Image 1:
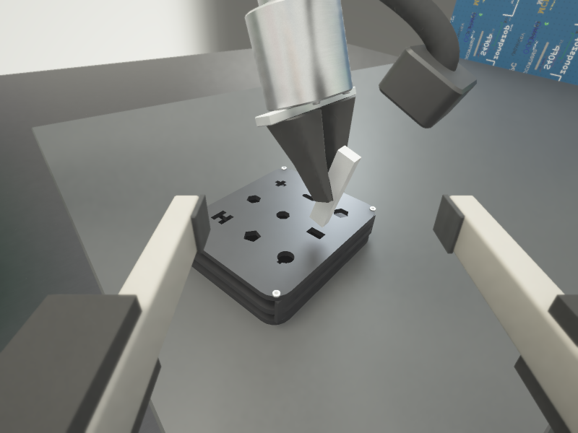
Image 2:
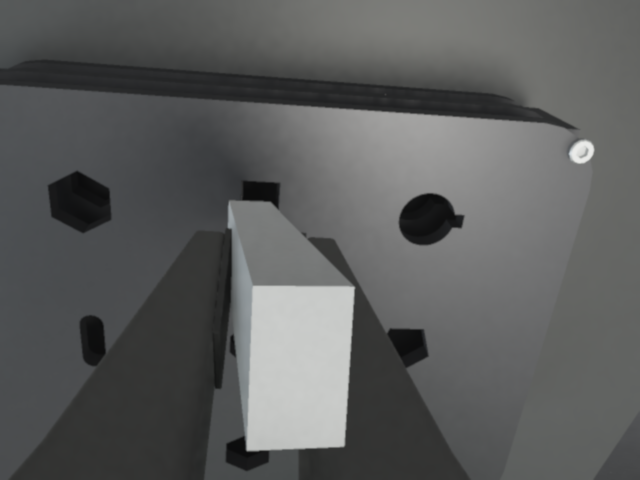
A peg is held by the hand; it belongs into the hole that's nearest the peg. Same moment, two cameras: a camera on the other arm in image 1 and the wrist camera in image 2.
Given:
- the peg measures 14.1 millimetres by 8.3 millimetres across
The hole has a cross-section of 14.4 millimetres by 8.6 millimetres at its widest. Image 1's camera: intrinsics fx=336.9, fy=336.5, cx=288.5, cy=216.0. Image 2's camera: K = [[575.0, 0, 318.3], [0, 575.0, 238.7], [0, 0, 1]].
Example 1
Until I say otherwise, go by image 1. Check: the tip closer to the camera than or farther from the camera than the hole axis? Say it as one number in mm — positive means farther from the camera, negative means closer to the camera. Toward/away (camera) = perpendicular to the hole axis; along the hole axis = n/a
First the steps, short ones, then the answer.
Image 1: tip at (318, 219), hole at (315, 233)
Image 2: tip at (248, 235), hole at (259, 211)
Let g be the gap along the axis, d the offset away from image 1's camera, and s the offset to the right in image 1
s ≈ 1.1 mm
In image 1 it looks 11.2 mm out along the axis: 0.77 g + 0.64 d = 11.2
In image 2 it looks -2.2 mm across the axis (right is positive): -0.86 d - 0.5 s = -2.2
Solving: g = 13.0 mm, d = 1.9 mm
So: 1.9

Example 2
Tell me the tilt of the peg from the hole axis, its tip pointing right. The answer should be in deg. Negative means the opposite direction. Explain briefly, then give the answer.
Tip at (318, 219)
50 mm back along its center line: (338, 177)
If it were straight, that would be at (325, 166)
The difference has a component of 14.0 px right
At about 1.39 px/mm, that's 14.0 / 1.39 = 10.1 mm
Its tail end leans asin(10.1 / 50) = 12° that way, so its tip points left
So: -12

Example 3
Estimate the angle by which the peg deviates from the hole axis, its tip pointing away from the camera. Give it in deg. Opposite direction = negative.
12

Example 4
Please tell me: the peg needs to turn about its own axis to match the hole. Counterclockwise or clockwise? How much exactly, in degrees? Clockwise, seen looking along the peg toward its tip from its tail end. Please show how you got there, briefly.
Across its tip, its midline runs from (312, 214) to (325, 225)
Matched to the hole, that would run from (312, 214) to (325, 225)
So it's rolled about 0°
So: 0°
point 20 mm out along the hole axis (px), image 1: (318, 214)
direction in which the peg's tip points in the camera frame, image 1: [-0.21, 0.61, 0.76]
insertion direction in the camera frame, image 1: [-0.05, 0.79, 0.61]
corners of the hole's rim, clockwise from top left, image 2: (241, 180), (280, 182), (276, 241), (239, 239)
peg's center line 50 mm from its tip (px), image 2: (272, 298)
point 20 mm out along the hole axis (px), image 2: (258, 251)
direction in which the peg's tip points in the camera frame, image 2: [-0.18, -0.16, 0.97]
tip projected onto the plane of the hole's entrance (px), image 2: (249, 211)
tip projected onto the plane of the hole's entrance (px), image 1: (317, 231)
